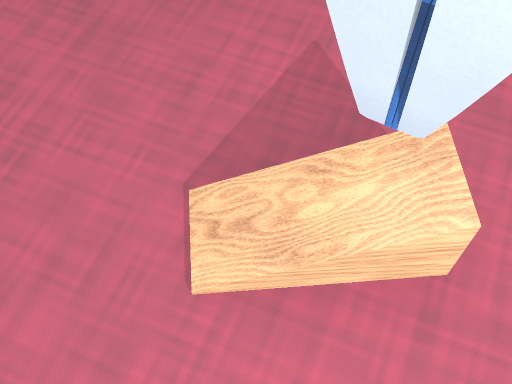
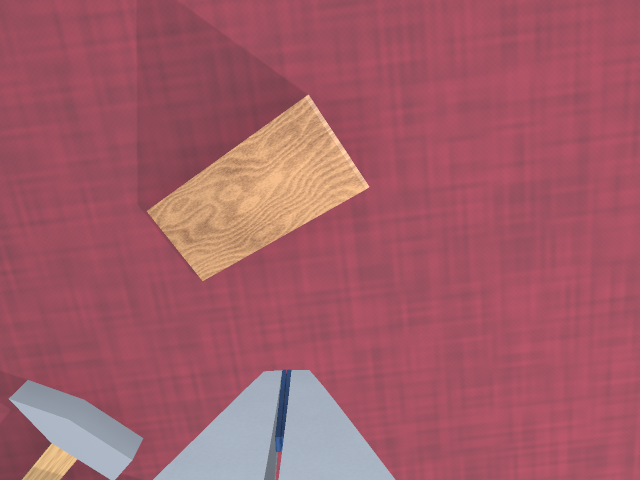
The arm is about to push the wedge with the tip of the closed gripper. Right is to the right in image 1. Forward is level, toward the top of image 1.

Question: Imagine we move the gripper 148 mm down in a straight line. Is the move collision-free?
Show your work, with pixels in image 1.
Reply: Path of the gripper's tip: [393, 121] to [323, 336]
Height above the table: 133 mm to -14 mm
After 134 mm, a finger hits the table at [325, 330].
Answer: No
